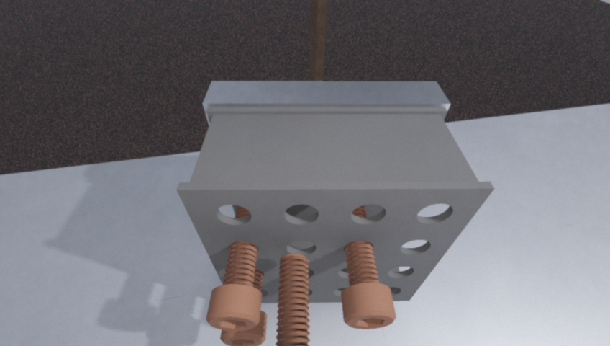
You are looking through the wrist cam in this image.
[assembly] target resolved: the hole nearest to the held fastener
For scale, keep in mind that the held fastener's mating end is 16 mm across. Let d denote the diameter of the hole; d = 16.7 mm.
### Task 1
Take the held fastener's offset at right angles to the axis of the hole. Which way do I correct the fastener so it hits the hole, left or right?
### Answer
right

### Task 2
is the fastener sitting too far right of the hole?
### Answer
no

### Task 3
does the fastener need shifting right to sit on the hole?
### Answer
yes
